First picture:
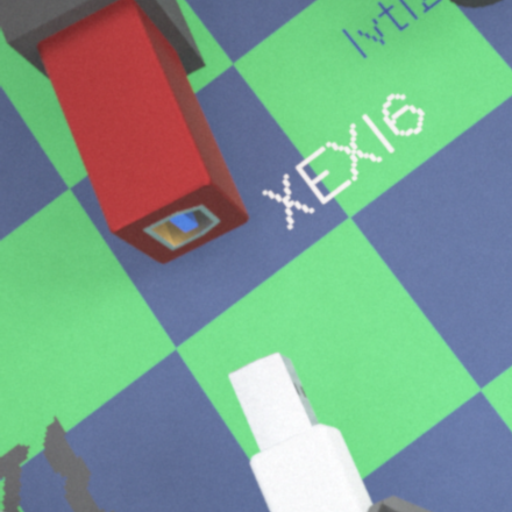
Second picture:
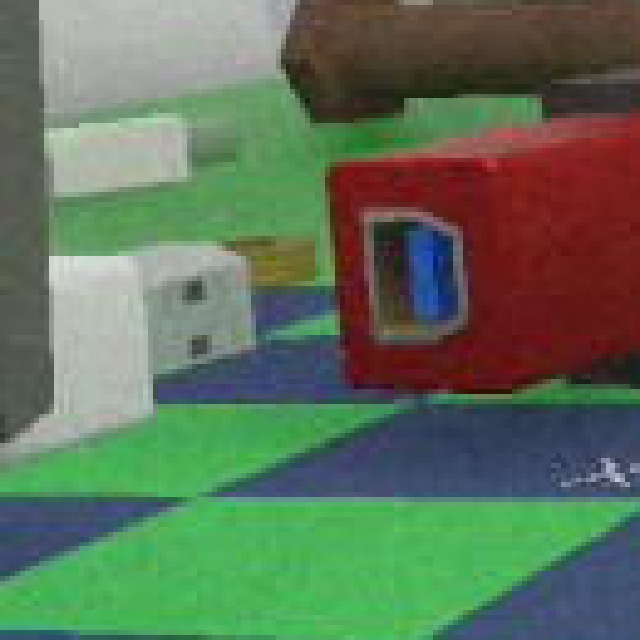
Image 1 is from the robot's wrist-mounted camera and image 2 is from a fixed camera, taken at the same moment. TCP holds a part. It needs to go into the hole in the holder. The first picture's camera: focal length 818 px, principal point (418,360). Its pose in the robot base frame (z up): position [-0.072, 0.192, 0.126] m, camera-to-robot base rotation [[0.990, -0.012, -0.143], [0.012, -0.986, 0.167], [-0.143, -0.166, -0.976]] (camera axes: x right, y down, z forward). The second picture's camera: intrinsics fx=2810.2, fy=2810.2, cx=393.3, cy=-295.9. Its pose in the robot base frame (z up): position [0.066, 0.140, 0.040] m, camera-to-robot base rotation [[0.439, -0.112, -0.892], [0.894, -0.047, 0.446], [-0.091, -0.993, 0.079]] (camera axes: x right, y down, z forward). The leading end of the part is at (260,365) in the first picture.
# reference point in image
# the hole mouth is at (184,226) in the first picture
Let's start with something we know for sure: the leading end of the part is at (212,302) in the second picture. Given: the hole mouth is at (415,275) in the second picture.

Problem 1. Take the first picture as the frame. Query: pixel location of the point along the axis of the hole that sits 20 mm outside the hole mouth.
(234,343)
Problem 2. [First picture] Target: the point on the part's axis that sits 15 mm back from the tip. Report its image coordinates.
(303,462)
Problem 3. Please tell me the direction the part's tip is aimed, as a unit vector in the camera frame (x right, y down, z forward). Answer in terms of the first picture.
[-0.42, -0.89, 0.19]
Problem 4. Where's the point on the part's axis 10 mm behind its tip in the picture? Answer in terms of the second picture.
(108,331)
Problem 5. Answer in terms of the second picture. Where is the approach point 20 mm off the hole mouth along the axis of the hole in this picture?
(238,320)
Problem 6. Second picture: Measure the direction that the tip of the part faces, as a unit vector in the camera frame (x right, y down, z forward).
[0.61, -0.02, 0.79]
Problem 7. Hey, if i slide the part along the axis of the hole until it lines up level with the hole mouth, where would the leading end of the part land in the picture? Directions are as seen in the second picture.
(443,246)
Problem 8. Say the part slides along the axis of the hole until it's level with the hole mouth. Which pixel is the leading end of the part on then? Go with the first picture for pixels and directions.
(195,213)
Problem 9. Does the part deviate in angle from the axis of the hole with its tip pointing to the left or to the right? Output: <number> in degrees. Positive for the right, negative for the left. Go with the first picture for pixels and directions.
-0.5
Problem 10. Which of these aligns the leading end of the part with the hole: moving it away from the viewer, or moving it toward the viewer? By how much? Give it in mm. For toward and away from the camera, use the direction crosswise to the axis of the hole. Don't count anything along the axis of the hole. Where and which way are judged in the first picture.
2.8 mm away
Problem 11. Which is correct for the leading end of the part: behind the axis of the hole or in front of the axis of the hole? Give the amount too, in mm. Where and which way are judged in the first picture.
2.8 mm in front
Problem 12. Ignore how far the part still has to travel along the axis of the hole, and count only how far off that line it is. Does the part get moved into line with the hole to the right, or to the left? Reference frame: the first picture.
left
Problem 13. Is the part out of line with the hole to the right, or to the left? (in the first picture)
right
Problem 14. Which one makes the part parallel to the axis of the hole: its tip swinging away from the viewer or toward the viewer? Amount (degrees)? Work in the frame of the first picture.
1.2° away
